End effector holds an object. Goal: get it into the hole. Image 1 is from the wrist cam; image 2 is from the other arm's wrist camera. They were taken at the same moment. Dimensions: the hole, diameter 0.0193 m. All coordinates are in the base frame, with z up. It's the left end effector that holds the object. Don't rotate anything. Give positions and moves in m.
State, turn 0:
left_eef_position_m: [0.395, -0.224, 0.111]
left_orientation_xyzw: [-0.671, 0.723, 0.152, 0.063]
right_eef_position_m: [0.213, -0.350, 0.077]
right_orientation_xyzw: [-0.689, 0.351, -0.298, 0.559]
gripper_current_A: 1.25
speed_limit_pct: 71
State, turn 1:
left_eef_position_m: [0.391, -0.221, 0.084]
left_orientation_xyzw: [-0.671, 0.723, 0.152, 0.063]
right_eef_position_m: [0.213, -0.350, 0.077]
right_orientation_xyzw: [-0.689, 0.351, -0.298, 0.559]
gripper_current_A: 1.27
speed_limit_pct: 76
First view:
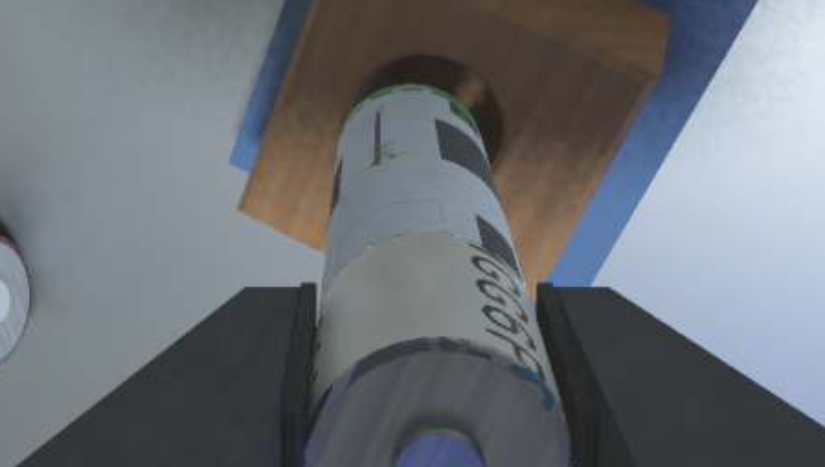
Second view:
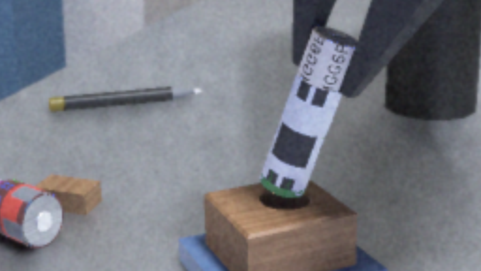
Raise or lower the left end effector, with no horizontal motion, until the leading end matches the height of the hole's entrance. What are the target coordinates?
[0.391, -0.221, 0.078]
